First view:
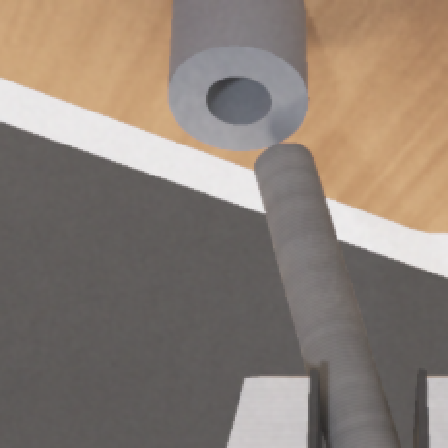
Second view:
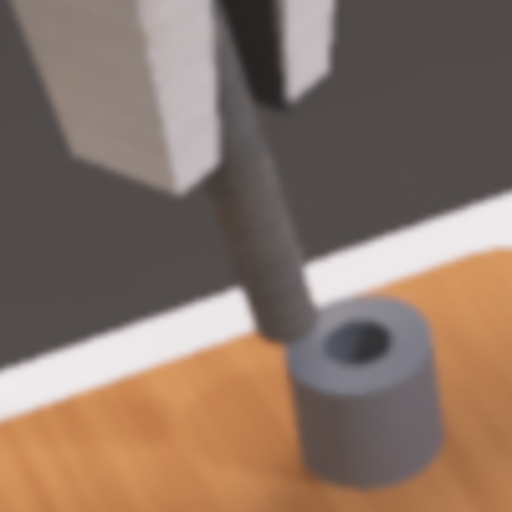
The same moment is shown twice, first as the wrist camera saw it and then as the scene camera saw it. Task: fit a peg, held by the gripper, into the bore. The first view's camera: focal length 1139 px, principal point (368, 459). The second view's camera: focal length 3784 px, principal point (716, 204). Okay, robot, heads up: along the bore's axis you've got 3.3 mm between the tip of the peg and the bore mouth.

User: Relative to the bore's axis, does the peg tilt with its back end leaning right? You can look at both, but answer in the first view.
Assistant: yes
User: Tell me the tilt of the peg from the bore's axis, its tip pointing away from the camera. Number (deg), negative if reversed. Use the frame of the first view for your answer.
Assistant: +3
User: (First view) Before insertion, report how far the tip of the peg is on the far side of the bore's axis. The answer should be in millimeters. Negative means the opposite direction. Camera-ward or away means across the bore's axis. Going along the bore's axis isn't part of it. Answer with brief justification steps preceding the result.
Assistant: The first view: tip at (282, 161), bore at (238, 101)
The second view: tip at (287, 322), bore at (358, 342)
Let g be the gap along the axis, d the offset away from the first view's camera, and s the offset to the right in the first view
s ≈ 3.8 mm
In the first view it looks 4.9 mm out along the axis: 0.7 g + 0.71 d - 0.02 s = 4.9
In the second view it looks -5.4 mm across the axis (right is positive): -0.69 d - 0.72 s = -5.4
Solving: g = 3.2 mm, d = 3.9 mm
Answer: +3.9
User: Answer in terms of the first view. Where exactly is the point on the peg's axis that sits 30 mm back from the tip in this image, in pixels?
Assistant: (362, 444)
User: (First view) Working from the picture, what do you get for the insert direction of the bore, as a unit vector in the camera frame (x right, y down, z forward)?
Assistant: [-0.04, -0.88, 0.47]
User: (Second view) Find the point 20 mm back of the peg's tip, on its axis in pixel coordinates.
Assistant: (233, 163)
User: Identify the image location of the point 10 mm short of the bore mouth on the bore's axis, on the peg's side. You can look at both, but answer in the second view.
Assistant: (344, 249)
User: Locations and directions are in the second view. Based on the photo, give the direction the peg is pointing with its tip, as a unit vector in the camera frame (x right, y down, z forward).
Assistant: [0.12, 0.63, 0.77]
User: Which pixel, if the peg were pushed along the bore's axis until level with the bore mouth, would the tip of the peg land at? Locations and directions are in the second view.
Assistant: (291, 352)
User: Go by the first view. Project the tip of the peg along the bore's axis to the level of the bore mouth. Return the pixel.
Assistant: (282, 134)
